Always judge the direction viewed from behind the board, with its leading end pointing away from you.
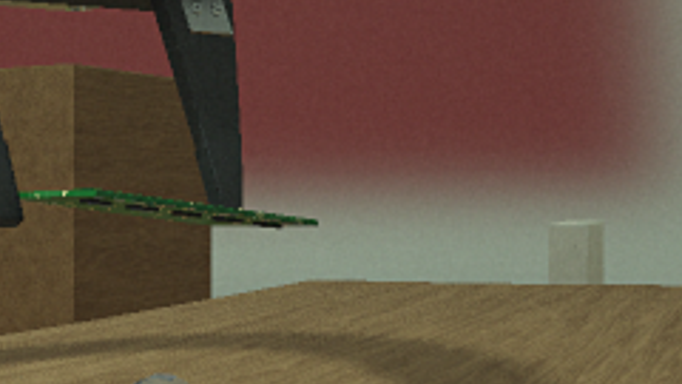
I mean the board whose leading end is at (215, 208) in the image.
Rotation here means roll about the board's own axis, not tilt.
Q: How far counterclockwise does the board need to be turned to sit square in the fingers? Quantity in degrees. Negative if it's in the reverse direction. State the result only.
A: -7
